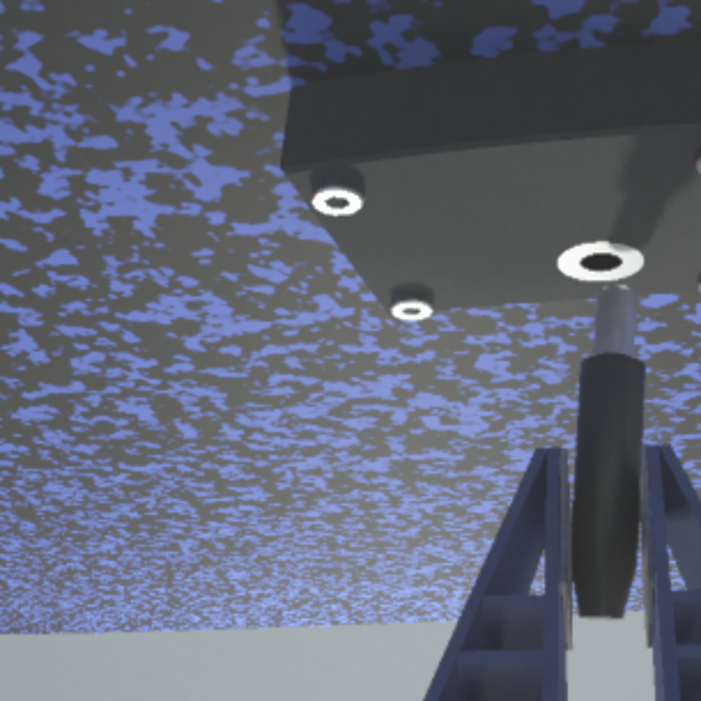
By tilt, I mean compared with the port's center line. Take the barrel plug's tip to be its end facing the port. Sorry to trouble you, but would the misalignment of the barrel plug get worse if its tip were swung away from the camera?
No
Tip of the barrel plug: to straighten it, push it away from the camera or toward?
Away
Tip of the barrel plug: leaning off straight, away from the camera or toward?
Toward
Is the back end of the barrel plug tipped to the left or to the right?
left
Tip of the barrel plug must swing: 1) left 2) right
1
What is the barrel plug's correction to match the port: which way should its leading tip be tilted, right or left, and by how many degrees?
Left, 4.5 degrees
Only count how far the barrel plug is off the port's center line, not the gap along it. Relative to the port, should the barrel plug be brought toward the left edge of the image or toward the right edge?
It should be brought toward the left edge.
